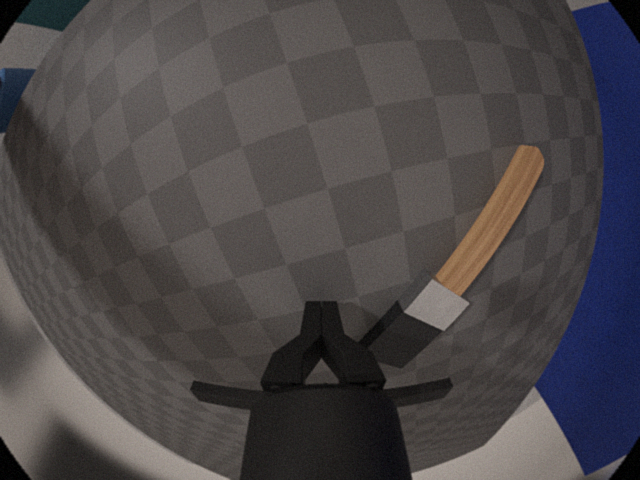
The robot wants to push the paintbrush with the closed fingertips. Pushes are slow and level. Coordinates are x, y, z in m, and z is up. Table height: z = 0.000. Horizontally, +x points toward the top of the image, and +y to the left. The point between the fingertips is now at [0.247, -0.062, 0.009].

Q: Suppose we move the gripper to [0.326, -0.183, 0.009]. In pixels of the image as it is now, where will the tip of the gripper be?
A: [520, 189]

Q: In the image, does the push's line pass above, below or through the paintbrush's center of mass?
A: Above it

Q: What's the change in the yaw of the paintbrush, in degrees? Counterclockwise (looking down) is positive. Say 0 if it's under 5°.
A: -12

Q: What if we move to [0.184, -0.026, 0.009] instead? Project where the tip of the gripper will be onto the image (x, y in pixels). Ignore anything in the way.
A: [273, 374]
